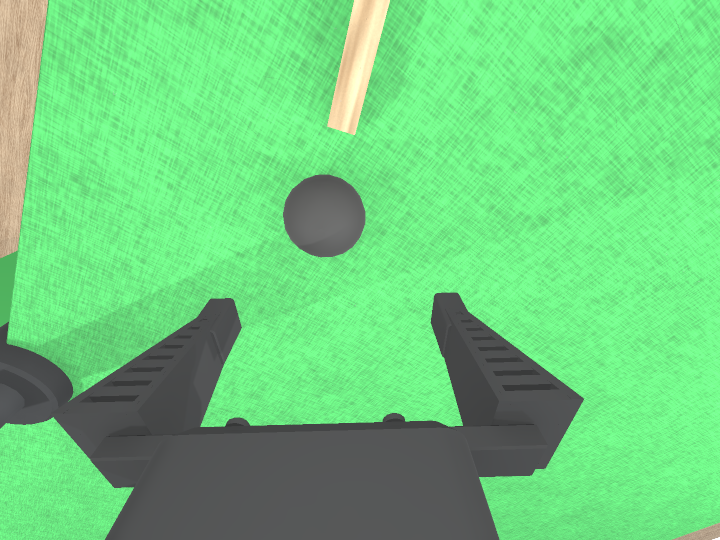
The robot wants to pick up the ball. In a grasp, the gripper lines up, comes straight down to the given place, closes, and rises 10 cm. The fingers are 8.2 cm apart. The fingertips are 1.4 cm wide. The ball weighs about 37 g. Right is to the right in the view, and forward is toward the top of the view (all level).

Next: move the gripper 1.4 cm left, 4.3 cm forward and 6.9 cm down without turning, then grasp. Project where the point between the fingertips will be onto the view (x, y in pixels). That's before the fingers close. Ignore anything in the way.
(312, 172)

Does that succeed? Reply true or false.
false

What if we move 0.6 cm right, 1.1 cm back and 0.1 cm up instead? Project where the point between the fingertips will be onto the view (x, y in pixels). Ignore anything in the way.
(349, 332)

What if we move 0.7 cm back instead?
(336, 323)

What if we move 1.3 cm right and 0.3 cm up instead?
(366, 314)

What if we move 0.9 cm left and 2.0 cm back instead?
(318, 346)
